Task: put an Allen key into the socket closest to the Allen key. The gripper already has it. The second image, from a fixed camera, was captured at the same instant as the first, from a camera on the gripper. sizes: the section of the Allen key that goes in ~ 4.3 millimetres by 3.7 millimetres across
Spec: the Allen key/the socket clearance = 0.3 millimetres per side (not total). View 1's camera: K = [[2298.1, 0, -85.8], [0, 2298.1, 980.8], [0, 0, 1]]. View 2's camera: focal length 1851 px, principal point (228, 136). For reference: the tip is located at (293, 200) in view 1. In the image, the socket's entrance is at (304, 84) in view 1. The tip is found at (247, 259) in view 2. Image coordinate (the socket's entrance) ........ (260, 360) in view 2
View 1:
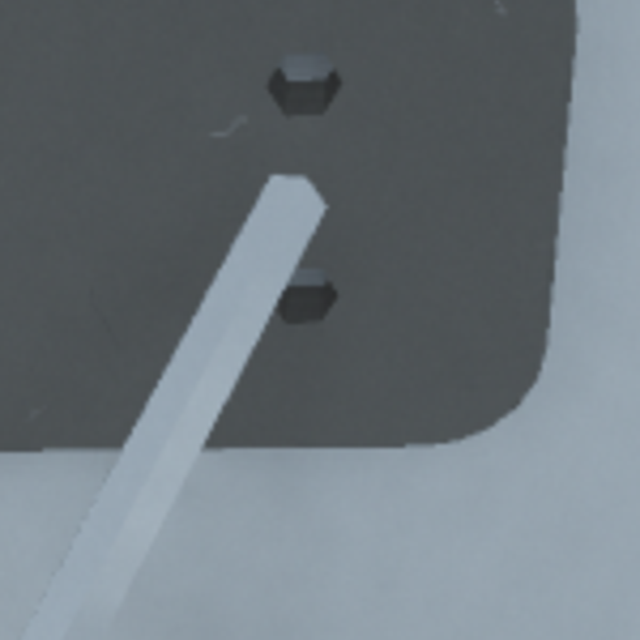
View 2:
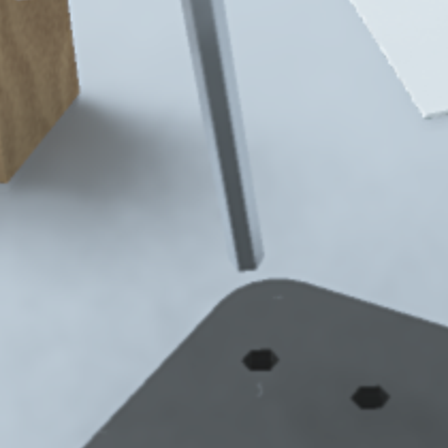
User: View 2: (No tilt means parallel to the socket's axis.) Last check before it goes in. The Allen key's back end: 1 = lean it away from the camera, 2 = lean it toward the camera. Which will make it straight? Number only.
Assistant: 1
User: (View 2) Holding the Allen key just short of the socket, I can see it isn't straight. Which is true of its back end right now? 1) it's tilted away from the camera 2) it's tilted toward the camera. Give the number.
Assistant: 2
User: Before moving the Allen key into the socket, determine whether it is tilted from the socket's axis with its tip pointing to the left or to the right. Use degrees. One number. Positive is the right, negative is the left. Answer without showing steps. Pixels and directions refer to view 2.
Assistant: 3
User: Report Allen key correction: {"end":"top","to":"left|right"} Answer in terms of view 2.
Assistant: {"end":"top","to":"right"}
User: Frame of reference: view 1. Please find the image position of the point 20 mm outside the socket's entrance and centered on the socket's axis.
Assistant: (290, 254)
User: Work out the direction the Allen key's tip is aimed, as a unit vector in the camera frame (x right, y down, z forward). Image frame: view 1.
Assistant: [0.41, -0.79, 0.46]
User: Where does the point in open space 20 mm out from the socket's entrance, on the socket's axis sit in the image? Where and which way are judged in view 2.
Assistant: (250, 230)
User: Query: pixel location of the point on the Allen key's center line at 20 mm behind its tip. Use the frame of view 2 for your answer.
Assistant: (229, 158)
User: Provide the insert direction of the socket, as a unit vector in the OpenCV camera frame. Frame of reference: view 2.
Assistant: [0.07, 0.84, 0.54]
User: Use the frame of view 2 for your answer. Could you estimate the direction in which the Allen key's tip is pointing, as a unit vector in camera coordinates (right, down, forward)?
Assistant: [0.11, 0.62, 0.78]
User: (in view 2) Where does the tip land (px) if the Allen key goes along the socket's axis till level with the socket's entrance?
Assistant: (254, 358)
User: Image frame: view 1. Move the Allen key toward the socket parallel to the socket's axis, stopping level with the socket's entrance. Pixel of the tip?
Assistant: (303, 72)
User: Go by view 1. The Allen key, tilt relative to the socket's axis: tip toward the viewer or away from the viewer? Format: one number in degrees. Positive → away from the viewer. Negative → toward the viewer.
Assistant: -9
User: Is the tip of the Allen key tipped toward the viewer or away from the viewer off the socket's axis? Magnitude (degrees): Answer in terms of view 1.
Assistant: 9° toward
